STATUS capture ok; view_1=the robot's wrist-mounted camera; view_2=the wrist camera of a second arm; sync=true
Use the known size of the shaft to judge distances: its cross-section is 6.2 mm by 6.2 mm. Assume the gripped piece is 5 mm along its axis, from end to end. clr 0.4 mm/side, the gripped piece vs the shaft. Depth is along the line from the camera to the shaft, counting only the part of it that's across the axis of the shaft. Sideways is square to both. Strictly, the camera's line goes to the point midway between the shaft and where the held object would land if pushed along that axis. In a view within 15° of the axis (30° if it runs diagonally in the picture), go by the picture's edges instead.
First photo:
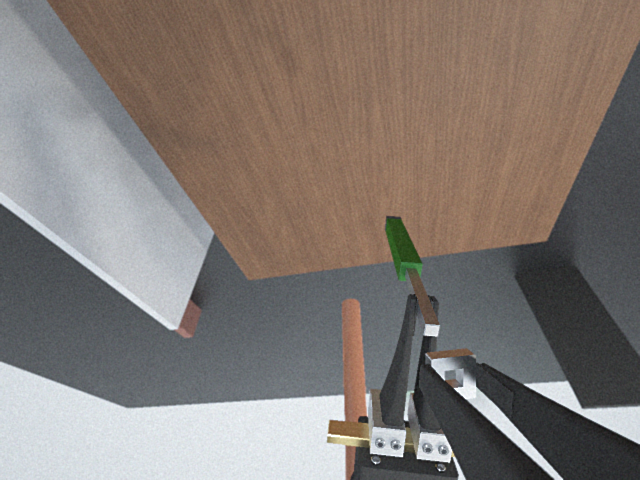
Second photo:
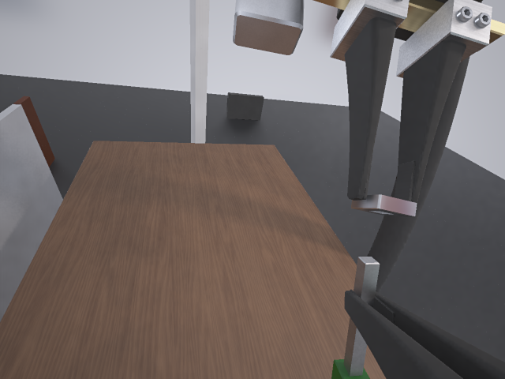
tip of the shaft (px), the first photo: (431, 330)
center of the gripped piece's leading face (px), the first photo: (446, 371)
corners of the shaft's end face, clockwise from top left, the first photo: (426, 325), (439, 326), (436, 336), (424, 335)
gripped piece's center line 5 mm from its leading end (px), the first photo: (453, 378)
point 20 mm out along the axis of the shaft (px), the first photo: (443, 364)
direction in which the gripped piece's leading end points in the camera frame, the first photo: [-0.11, -0.11, 0.99]
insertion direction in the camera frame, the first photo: [0.08, -0.36, 0.93]
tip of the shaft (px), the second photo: (368, 259)
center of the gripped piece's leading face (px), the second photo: (380, 212)
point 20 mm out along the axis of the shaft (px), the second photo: (375, 214)
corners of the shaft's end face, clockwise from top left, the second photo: (359, 256), (371, 256), (378, 262), (366, 262)
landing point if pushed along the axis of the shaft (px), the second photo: (373, 261)
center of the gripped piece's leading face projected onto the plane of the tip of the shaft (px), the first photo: (433, 334)

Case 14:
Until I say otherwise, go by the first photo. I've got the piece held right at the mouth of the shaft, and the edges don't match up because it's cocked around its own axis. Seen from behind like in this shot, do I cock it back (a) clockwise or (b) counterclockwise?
a

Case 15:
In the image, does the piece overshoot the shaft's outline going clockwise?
No.

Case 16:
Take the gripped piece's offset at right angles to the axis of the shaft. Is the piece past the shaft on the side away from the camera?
Yes

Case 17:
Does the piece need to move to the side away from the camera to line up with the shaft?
No

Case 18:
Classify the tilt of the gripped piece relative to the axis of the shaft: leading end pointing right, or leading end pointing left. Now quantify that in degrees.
16° left

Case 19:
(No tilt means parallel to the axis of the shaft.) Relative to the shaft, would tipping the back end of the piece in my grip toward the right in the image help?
No

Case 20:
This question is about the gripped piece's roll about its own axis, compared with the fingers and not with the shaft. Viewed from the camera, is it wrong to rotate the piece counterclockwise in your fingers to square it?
Yes

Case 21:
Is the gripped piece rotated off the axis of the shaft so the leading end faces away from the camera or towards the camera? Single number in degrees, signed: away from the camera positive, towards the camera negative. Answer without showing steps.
10

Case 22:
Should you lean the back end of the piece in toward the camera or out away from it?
away

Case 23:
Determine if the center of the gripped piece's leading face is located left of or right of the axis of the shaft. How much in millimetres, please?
0.1 mm right

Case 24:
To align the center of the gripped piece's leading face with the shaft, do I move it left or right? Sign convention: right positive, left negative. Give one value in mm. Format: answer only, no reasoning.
-0.1

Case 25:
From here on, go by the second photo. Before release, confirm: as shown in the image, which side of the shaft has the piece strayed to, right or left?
Right

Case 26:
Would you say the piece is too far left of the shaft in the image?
No
